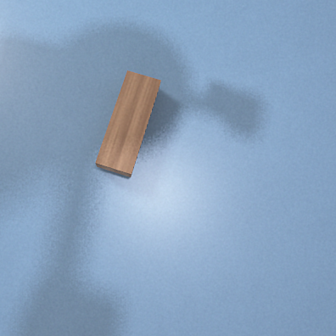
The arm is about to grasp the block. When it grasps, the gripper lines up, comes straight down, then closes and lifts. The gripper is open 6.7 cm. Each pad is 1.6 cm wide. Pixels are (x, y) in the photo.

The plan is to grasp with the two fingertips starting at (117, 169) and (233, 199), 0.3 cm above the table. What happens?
A finger hits the block on the way in.
